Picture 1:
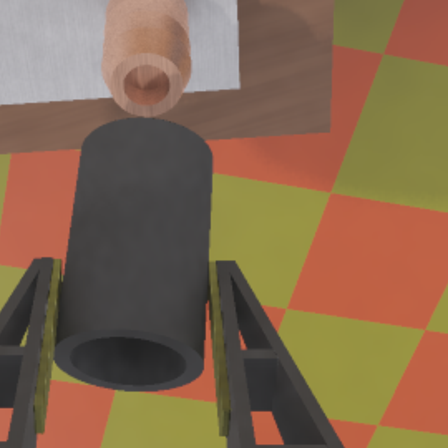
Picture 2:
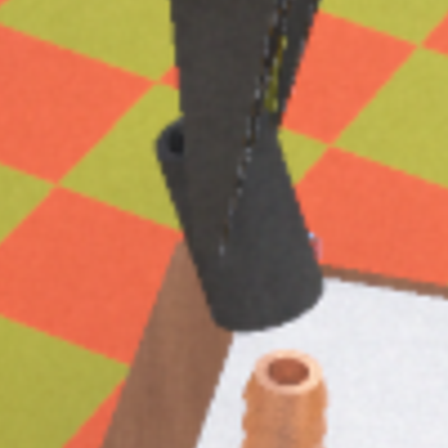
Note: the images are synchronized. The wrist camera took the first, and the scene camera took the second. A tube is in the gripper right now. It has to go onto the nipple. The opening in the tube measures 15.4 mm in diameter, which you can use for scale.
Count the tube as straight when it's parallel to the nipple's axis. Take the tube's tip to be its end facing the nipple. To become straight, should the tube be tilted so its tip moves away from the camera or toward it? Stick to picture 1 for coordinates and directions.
It should be tilted so its tip moves away from the camera.

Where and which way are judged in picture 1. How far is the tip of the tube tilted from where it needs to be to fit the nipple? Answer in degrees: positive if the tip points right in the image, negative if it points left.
+4°

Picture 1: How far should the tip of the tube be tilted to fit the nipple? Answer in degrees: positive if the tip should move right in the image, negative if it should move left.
-4°

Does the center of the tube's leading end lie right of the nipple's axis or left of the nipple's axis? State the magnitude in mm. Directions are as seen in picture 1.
0.1 mm right

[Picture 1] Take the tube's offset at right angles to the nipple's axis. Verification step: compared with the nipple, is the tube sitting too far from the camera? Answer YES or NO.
YES

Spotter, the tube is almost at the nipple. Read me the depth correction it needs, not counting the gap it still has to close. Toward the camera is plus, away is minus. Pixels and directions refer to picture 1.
+4.0 mm
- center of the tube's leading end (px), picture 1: (147, 156)
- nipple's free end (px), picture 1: (146, 85)
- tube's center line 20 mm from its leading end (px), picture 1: (136, 274)
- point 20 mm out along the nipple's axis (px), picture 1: (146, 155)
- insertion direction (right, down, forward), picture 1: [-0.01, -0.57, 0.83]
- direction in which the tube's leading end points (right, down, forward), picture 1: [0.07, -0.82, 0.57]
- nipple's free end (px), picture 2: (287, 371)
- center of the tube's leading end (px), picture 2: (268, 301)
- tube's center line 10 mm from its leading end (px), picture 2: (252, 251)
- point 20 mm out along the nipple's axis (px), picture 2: (293, 280)
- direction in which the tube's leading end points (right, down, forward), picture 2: [0.23, 0.81, 0.55]
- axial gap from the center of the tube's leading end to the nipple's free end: 14.5 mm
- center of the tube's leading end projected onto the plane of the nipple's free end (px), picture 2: (265, 366)
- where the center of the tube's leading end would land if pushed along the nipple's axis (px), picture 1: (147, 106)

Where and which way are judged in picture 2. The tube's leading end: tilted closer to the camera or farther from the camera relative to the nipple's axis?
closer

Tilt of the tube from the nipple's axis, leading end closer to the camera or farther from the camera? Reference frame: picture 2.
closer
